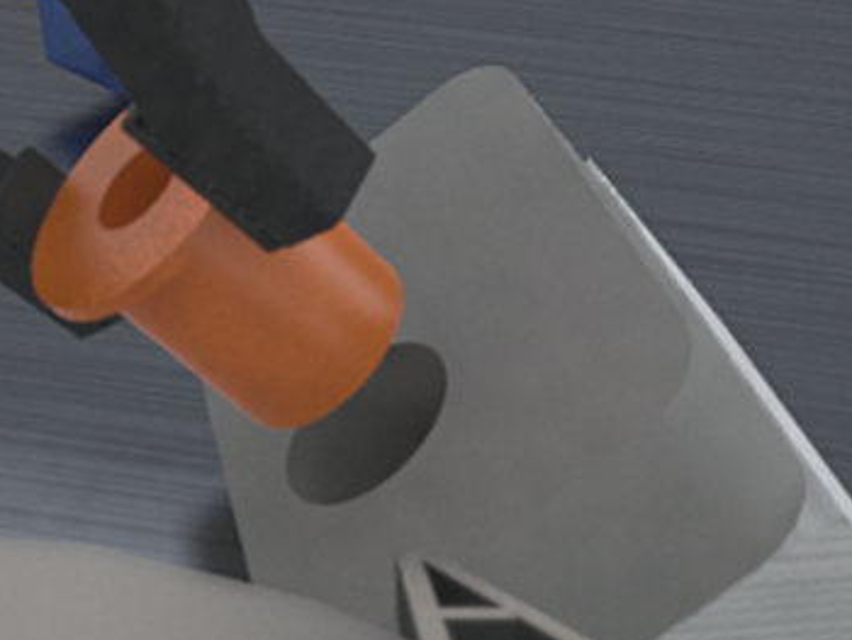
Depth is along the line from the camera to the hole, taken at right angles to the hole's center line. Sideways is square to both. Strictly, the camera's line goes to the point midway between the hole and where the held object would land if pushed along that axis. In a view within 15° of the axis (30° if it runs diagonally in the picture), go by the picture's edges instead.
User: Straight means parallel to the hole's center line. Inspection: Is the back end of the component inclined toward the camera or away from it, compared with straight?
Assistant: The back end is inclined 2° toward the camera.
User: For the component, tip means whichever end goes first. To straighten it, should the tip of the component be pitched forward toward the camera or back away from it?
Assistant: The tip should be pitched forward toward the camera.
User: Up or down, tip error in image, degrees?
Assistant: Up 3°
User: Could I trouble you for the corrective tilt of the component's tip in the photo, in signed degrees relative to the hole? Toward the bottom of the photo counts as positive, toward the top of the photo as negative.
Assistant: +3°
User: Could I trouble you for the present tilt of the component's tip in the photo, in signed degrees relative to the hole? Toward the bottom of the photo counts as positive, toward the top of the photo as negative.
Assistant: -3°
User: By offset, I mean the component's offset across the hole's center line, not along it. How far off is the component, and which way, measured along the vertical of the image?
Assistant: 3.0 mm toward the top
